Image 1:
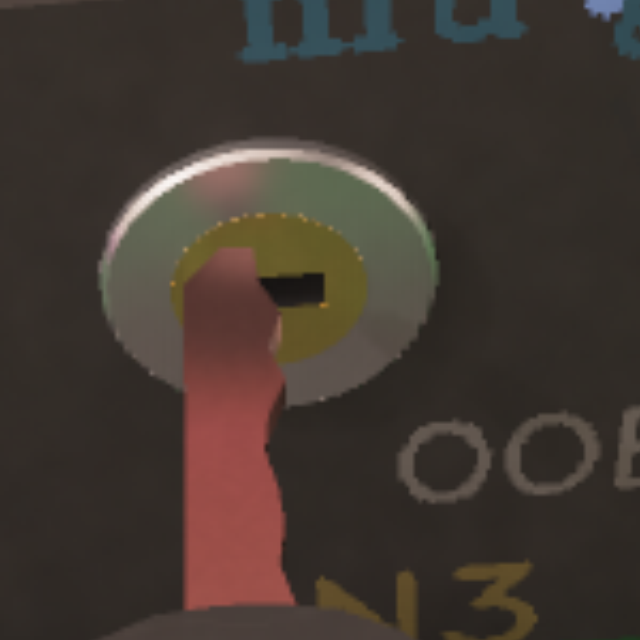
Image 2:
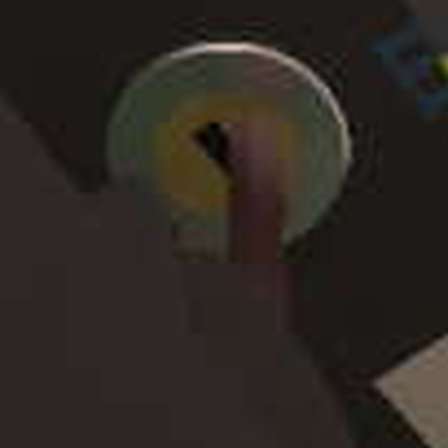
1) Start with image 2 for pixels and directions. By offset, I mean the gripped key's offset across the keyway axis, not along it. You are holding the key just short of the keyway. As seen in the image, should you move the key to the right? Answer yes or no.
No
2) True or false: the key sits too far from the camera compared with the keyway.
False
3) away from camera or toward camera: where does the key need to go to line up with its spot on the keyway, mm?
away from camera, 4.3 mm
